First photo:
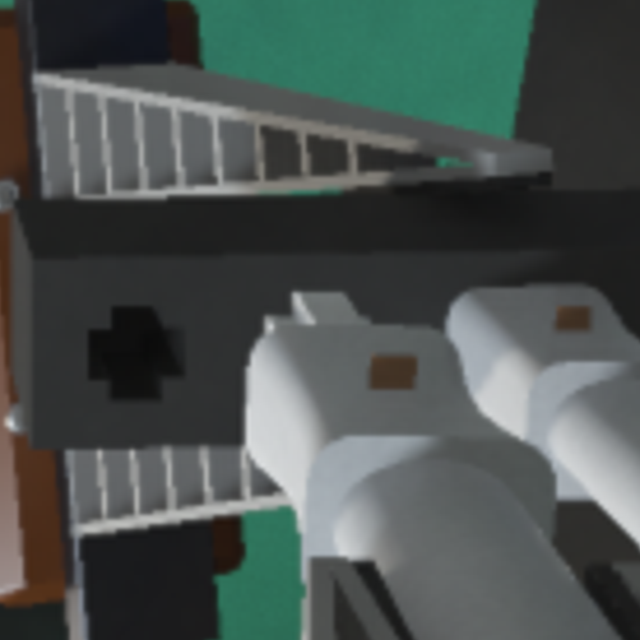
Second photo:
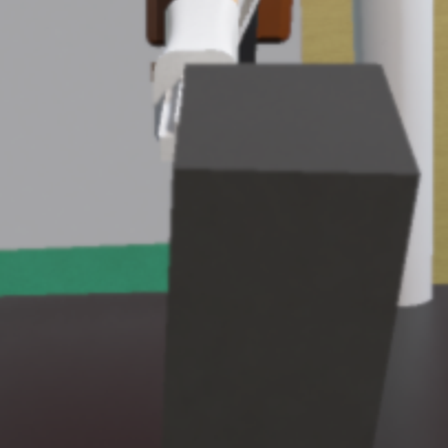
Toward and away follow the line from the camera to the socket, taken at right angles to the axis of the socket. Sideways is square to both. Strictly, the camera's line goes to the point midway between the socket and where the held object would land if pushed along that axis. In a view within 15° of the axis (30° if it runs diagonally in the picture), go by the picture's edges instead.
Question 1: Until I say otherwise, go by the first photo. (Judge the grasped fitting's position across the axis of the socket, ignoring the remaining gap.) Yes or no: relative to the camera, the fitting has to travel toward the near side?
No
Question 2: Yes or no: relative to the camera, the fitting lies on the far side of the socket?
No
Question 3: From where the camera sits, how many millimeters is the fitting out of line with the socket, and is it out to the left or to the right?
15 mm, to the right
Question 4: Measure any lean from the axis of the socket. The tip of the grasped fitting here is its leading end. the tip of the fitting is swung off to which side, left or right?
right
